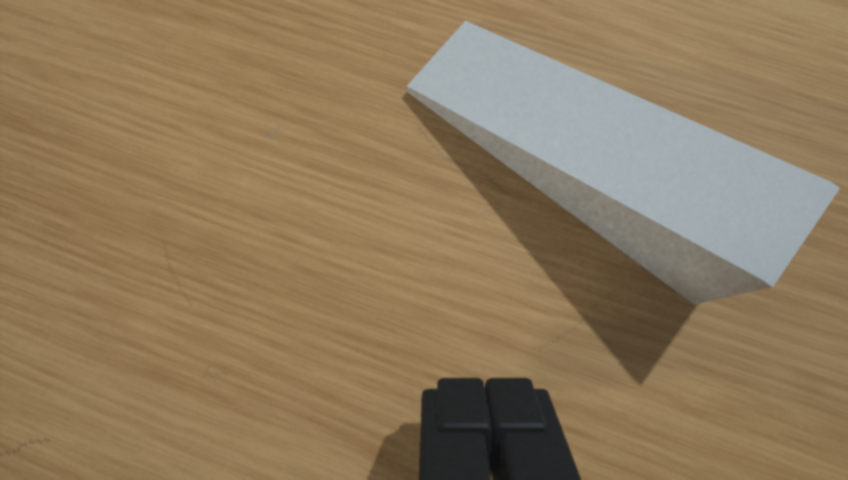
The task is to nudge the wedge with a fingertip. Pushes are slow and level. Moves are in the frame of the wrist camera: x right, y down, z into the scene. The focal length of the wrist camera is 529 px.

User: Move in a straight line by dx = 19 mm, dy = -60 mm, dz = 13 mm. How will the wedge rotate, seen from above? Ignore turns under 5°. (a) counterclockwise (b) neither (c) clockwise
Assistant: c

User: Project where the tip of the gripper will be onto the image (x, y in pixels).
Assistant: (562, 118)

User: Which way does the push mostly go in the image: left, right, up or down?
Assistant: up

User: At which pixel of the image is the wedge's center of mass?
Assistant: (625, 170)

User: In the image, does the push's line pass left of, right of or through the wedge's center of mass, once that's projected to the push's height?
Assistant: Left of it

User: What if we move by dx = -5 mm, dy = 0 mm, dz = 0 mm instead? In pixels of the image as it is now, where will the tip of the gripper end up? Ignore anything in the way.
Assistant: (457, 403)

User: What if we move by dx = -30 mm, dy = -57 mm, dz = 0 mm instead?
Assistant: (333, 118)

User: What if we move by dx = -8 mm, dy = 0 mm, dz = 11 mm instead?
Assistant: (443, 388)

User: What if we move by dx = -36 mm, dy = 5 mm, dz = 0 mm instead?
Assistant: (302, 427)
